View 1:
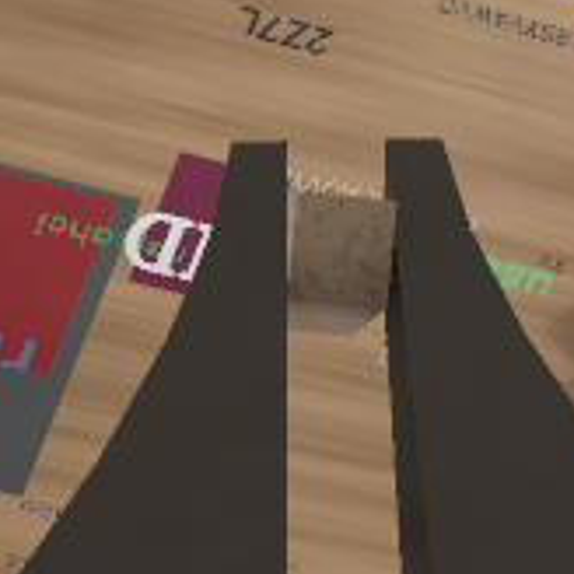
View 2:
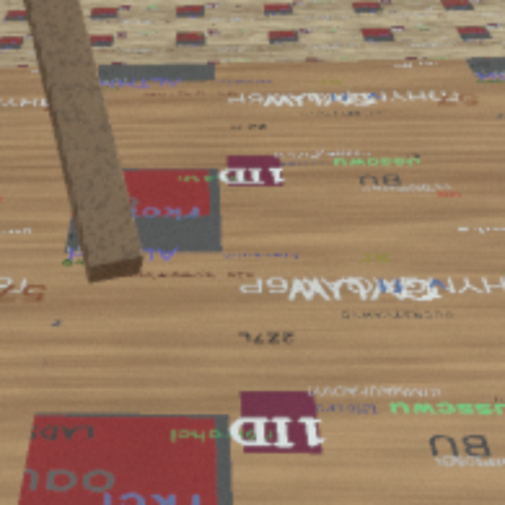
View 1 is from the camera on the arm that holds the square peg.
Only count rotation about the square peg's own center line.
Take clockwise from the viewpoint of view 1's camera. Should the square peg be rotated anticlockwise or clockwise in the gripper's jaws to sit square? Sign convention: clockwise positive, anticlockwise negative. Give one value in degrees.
-7

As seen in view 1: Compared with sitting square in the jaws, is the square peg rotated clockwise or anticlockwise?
clockwise

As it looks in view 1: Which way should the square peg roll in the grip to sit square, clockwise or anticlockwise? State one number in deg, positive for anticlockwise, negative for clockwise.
7
